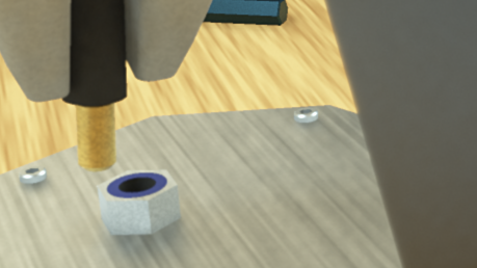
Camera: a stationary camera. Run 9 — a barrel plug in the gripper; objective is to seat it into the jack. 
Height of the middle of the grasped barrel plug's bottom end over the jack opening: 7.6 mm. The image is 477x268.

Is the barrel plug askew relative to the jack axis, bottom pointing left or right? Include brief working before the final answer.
Bottom at x=97, y=167
20 mm back along its center line: x=92, y=37
If it were straight, that would be at x=81, y=40
The difference has a component of 11.7 px right
At about 7.26 px/mm, that's 11.7 / 7.26 = 1.6 mm
Its top leans asin(1.6 / 20) = 5° that way, so its bottom points left
So: left
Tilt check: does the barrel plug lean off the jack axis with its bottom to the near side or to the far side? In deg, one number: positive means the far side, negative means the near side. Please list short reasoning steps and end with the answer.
Bottom at x=97, y=167
20 mm back along its center line: x=92, y=37
If it were straight, that would be at x=81, y=40
The difference has a component of 2.3 px to the far side
At about 2.11 px/mm, that's 2.3 / 2.11 = 1.1 mm
Its top leans asin(1.1 / 20) = 3° that way, so its bottom points to the near side
So: -3
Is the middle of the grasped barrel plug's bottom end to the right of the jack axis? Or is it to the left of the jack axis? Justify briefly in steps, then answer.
Bottom at x=97, y=167, jack at x=137, y=185
Gap along the axis ≈ 7.6 mm
Pushed straight in, it lands at x=103, y=212
Its miss has a component of 36.9 px left
Scale that way ≈ 6.79 px/mm
Offset = 36.9 / 6.79 = 5.4 mm
So: left
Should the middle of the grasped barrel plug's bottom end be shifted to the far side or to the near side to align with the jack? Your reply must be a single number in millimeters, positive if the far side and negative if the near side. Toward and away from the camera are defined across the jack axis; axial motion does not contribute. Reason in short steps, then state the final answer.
Bottom at x=97, y=167, jack at x=137, y=185
Gap along the axis ≈ 7.6 mm
Pushed straight in, it lands at x=103, y=212
Its miss has a component of 22.3 px to the near side
Scale that way ≈ 2.72 px/mm
Offset = 22.3 / 2.72 = 8.2 mm
So: 8.2
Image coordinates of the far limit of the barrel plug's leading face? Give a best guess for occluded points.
x=97, y=162
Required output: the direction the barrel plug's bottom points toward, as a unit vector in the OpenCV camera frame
[-0.04, 0.97, 0.23]
